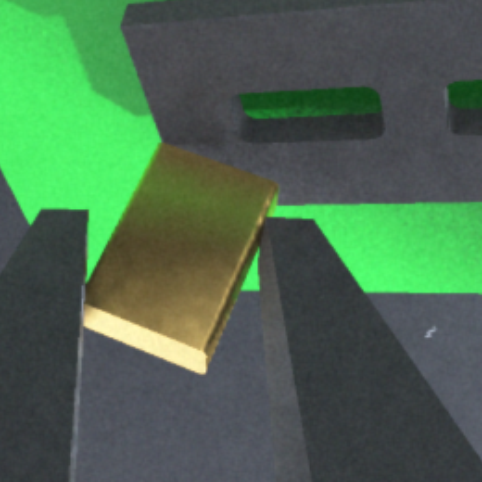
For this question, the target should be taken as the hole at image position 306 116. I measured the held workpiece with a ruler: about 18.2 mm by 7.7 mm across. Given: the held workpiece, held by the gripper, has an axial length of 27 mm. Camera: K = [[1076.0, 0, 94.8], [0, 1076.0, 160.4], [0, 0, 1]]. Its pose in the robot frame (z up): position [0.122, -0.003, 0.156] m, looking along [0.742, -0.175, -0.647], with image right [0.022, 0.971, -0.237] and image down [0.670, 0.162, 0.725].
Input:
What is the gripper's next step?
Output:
Tilt the held workpiece's tail end 11.3 deg to the right and 10.2 deg toward the viewer, pivoting on its leading end. Twist it 17.3 deg anticlockwise, as seen from its tail end. Shift the held workpiece 10.5 mm to the right and 10.1 mm toward the viewer. Then slide it straight in.
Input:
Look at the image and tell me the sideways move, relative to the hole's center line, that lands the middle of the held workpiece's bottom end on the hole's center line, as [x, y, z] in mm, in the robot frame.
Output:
[-9.7, 10.9, 0.0]
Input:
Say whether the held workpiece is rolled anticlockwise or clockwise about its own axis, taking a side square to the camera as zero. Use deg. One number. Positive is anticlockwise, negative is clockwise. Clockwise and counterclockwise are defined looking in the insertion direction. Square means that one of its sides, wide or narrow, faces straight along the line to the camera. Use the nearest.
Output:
11.1
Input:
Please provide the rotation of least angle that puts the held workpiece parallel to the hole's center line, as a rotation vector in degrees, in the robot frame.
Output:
[-12, -10, 0]
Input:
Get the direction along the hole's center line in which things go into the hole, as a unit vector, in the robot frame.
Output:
[0.00, 0.00, -1.00]
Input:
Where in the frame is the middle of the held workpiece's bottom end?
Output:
(217, 176)
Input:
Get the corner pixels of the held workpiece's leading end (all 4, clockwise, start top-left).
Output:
(157, 140), (280, 183), (275, 211), (158, 169)
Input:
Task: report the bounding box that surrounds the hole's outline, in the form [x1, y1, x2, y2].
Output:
[226, 85, 386, 144]
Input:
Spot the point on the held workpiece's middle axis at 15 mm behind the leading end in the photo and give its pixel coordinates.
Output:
(176, 262)
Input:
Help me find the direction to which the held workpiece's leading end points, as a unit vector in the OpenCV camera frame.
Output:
[0.42, -0.78, 0.47]
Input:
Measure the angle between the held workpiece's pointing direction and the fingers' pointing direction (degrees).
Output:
30.3
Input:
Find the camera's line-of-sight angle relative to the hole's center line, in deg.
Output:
44.8
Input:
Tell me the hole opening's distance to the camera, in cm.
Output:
15.0 cm
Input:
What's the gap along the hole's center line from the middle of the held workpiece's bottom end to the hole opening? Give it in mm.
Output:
4.8 mm
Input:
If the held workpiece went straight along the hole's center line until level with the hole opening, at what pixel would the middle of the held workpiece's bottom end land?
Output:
(222, 151)
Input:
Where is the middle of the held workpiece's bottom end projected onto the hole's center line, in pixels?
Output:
(302, 141)
